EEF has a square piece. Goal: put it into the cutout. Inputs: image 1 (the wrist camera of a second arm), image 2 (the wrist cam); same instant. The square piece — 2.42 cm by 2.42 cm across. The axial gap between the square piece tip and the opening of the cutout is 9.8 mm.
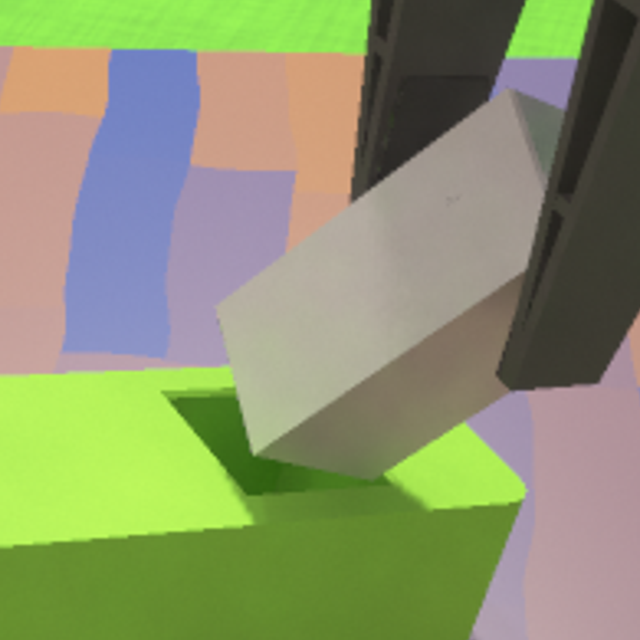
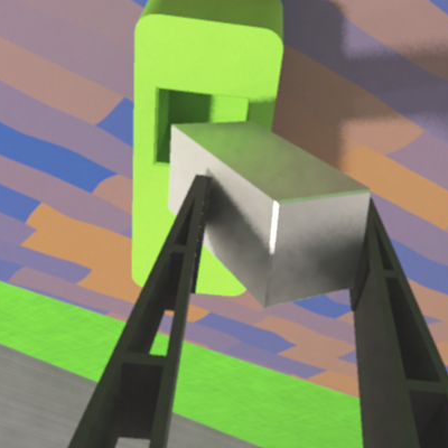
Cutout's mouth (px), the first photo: (280, 437)
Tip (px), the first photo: (291, 395)
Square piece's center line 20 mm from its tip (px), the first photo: (389, 328)
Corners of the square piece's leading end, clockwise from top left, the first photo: (216, 312), (327, 342), (365, 478), (252, 454)
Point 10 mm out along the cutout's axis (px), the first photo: (299, 380)
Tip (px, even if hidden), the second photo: (209, 162)
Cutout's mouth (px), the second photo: (201, 132)
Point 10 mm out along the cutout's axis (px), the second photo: (197, 151)
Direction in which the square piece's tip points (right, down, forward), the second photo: [-0.52, -0.31, 0.80]
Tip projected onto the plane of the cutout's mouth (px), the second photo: (212, 144)
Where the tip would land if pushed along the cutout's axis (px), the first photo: (273, 452)

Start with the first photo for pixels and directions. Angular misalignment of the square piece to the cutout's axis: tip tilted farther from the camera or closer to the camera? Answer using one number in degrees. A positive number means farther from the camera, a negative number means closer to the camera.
13

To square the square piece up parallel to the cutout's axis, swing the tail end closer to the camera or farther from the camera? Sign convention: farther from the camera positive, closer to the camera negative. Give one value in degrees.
13

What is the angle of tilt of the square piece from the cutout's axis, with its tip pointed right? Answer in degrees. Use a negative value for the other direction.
-30

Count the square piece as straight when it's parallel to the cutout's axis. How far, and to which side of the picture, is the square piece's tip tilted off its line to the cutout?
30° to the left

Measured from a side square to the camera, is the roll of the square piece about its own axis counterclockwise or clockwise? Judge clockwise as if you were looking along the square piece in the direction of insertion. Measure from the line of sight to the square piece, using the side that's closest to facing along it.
Clockwise

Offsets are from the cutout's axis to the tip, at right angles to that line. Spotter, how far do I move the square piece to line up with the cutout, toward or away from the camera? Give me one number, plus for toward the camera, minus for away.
-5 mm

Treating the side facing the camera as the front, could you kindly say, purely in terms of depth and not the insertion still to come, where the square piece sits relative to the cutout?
In front of it
